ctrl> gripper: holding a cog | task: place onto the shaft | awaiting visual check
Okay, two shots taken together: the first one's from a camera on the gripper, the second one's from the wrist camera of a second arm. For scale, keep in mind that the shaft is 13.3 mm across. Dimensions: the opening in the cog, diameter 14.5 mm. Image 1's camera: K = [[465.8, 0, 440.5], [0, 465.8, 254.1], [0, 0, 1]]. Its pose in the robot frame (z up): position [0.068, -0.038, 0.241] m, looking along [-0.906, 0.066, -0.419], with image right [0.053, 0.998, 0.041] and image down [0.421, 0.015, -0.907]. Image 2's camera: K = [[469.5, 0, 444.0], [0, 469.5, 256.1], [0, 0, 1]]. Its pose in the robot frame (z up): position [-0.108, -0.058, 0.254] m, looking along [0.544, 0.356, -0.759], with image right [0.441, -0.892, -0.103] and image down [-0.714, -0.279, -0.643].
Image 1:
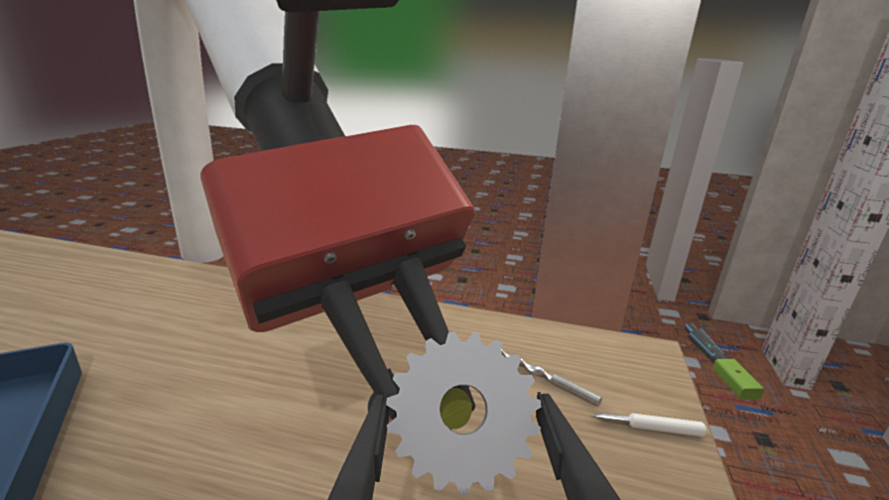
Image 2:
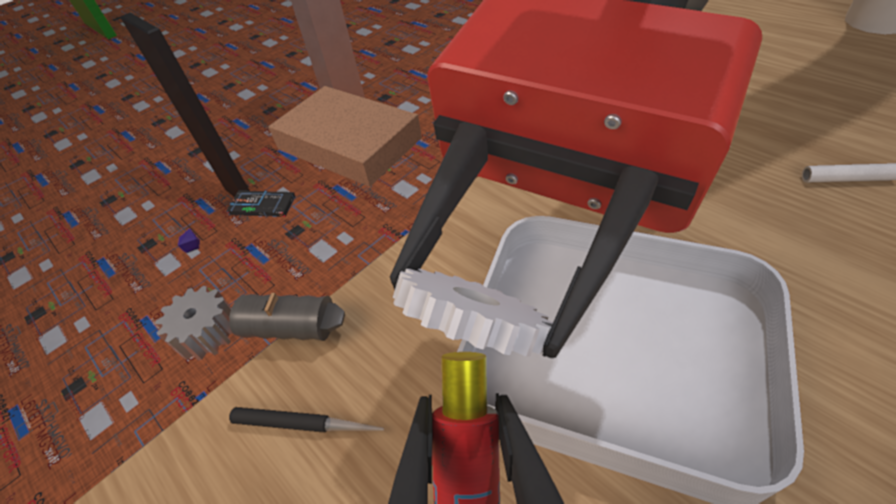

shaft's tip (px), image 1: x=454, y=408
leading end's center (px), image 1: x=462, y=408
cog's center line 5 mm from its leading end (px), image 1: x=463, y=409
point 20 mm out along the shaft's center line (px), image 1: x=479, y=408
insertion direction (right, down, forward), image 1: [-0.36, 0.28, 0.89]
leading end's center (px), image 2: x=468, y=320
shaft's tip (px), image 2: x=463, y=356
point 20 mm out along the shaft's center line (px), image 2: x=462, y=288
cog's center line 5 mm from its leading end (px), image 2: x=473, y=304
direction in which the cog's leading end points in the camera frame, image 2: [-0.31, 0.94, 0.13]
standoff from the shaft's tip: 10.6 mm
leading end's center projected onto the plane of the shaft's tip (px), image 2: x=468, y=356
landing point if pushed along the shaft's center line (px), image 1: x=449, y=408
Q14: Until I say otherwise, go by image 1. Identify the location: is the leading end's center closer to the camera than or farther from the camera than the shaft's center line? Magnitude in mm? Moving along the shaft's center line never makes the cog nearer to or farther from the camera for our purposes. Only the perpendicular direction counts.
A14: closer, 1.6 mm
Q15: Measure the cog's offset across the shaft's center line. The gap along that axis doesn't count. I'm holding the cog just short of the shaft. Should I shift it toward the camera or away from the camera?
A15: I should shift it away from the camera.
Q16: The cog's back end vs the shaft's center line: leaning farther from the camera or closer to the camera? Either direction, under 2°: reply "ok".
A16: closer
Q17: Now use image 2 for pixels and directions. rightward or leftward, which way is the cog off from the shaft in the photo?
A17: rightward
